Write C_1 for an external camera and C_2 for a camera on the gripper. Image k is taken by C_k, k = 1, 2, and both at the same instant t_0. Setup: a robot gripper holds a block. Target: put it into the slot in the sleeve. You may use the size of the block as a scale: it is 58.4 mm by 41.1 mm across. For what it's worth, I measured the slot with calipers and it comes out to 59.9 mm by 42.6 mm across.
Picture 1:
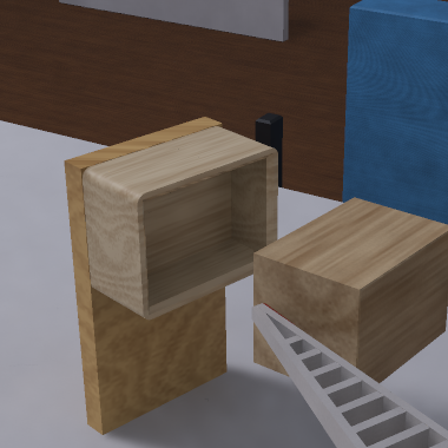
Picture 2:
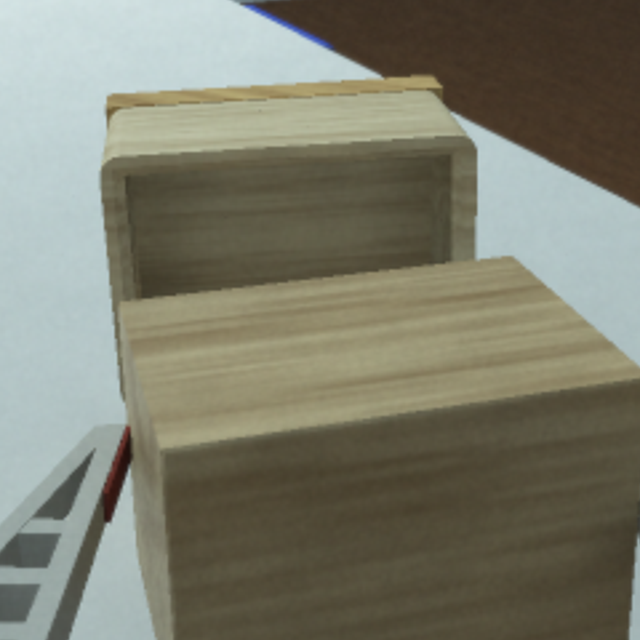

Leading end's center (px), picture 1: (304, 277)
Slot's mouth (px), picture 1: (212, 232)
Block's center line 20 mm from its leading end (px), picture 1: (352, 293)
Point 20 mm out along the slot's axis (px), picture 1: (248, 250)
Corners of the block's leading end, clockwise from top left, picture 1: (253, 253), (352, 198), (348, 297), (253, 360)
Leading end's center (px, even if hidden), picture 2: (324, 404)
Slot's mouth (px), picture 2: (295, 276)
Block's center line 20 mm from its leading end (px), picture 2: (363, 473)
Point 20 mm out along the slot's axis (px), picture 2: (306, 322)
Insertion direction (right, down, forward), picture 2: [-0.11, -0.35, 0.93]
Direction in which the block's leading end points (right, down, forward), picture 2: [-0.26, -0.32, 0.91]
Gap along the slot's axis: 49.0 mm
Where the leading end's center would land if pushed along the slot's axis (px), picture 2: (293, 275)
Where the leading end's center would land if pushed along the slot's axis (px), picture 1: (211, 232)

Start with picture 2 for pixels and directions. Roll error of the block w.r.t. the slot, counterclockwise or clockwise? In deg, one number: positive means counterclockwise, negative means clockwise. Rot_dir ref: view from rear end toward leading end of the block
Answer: -1.0

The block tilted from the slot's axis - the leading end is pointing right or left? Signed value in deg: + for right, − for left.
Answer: -8.7

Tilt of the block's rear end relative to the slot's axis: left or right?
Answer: Right
